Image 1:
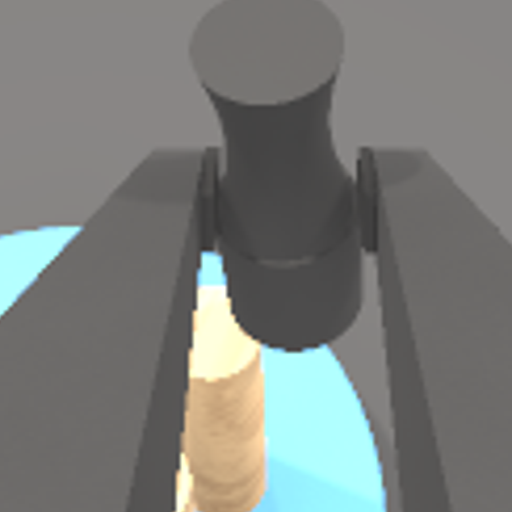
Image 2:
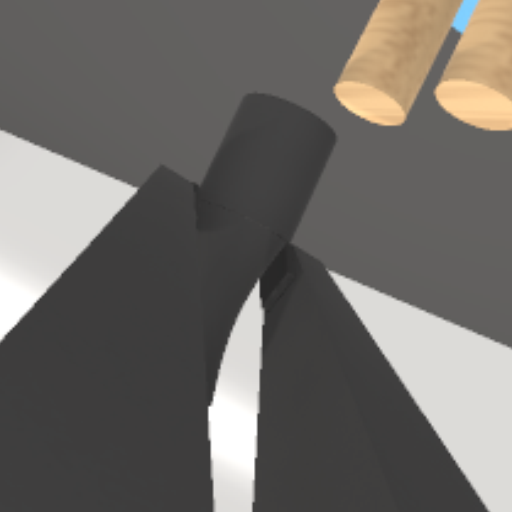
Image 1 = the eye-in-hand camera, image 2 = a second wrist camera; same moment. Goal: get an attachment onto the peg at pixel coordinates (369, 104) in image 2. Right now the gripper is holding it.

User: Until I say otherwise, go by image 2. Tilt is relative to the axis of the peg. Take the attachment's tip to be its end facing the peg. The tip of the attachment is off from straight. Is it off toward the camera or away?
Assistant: toward

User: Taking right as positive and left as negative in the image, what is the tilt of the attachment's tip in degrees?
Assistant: -3°

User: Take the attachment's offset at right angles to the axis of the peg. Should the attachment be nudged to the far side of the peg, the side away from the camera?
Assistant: Yes

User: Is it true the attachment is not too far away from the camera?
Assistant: Yes

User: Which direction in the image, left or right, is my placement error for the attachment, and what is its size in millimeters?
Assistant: Left, 11.6 mm

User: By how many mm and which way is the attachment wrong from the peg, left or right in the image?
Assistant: 11.6 mm left
